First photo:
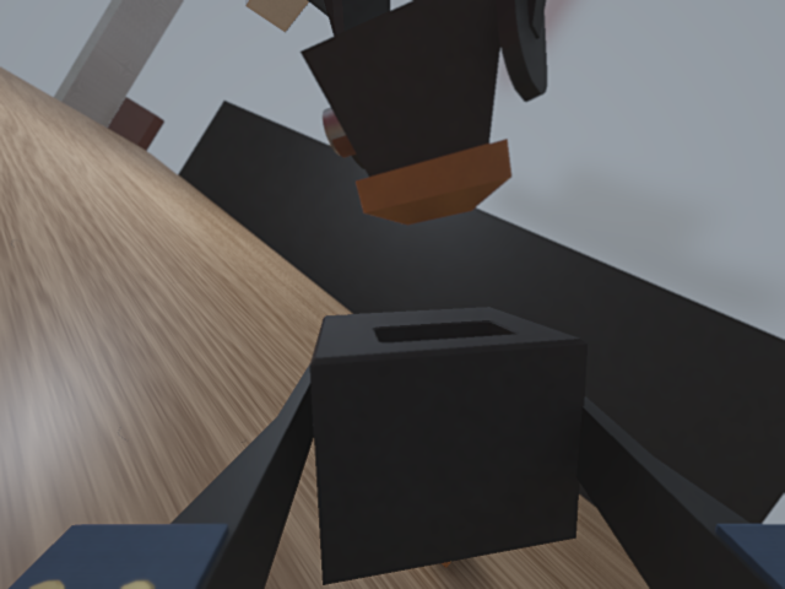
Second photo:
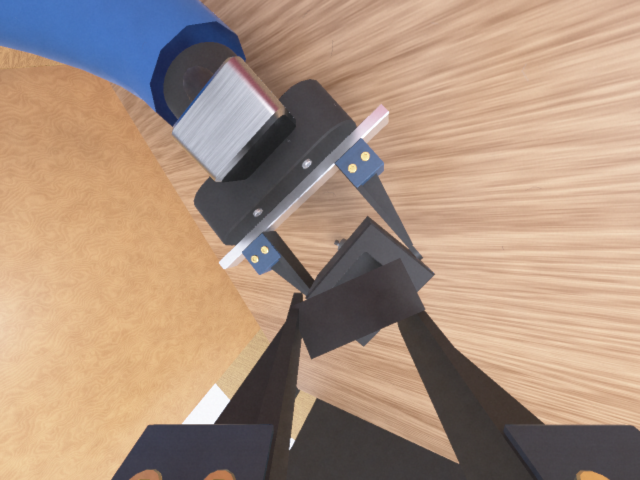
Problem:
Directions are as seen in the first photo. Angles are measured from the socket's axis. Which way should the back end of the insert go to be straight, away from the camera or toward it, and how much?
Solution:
Away from the camera, 12 degrees.

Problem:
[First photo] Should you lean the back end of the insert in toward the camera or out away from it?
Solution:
away

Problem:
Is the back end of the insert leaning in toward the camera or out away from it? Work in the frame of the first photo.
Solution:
toward

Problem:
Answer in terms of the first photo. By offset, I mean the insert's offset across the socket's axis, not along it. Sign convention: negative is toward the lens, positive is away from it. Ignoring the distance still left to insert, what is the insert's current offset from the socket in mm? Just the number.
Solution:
-2.5

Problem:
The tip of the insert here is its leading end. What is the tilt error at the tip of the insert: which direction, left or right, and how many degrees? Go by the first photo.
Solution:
Right, 11°

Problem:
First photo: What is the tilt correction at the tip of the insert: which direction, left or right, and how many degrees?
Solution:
Left, 11°

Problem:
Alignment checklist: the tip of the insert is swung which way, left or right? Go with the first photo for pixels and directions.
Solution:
right
